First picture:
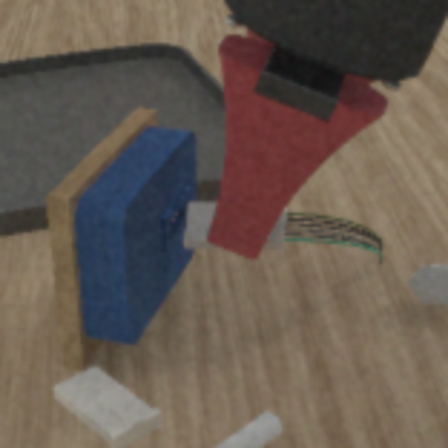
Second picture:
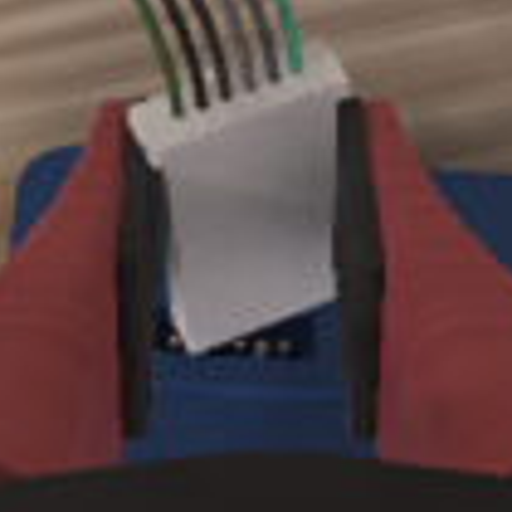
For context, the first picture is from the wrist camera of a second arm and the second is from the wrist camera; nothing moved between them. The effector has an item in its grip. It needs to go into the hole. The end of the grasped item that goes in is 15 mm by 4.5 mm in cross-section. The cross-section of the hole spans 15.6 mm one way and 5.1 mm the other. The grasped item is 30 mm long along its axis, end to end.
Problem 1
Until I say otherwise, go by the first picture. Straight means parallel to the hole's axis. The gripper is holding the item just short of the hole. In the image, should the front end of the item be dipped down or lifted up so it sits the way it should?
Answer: up

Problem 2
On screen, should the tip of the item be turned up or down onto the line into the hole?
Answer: up

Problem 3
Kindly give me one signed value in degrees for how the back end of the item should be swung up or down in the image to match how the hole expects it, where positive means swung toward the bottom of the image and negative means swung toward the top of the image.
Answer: +8°

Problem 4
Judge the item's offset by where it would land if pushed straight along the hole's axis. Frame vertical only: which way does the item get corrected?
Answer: Toward the top

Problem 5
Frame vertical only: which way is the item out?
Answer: Toward the bottom

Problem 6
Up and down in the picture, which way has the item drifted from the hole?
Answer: Down

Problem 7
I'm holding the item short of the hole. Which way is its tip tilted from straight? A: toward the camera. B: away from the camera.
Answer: A

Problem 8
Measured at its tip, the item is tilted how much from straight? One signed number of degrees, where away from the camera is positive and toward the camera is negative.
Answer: -6°

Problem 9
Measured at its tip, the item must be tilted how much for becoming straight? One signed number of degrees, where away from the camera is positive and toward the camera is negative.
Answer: +6°

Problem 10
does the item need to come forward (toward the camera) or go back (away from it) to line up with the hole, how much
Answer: back, 1.5 mm
